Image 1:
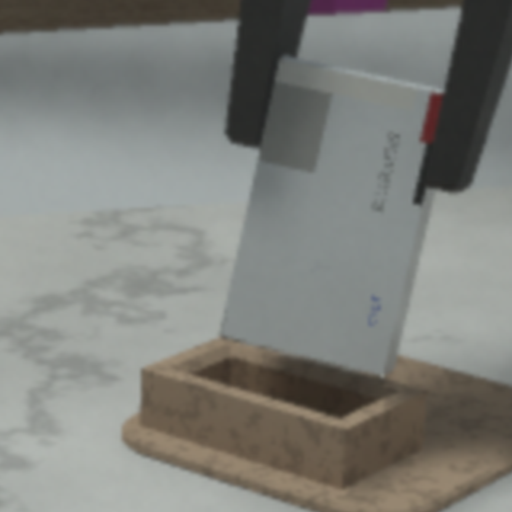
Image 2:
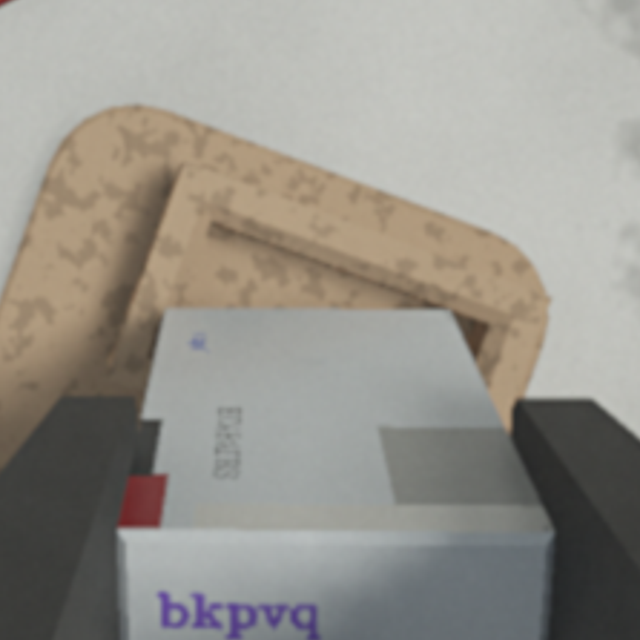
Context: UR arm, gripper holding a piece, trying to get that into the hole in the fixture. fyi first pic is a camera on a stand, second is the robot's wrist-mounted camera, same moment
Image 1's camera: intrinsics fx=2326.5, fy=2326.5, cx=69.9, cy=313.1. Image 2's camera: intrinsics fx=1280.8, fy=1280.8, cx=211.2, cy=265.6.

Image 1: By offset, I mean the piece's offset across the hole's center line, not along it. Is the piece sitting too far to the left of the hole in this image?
No
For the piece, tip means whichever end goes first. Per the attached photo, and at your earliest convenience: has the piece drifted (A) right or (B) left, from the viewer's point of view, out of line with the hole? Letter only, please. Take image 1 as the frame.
A
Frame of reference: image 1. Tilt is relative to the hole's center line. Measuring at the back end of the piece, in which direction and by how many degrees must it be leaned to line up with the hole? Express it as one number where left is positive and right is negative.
+9.9°
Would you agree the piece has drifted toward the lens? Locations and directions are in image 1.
No
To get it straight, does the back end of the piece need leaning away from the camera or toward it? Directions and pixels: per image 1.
Toward the camera
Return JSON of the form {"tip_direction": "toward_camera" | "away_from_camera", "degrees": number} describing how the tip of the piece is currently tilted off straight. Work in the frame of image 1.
{"tip_direction": "toward_camera", "degrees": 12.3}
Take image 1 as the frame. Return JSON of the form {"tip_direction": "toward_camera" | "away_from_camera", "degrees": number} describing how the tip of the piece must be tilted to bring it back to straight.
{"tip_direction": "away_from_camera", "degrees": 12.3}
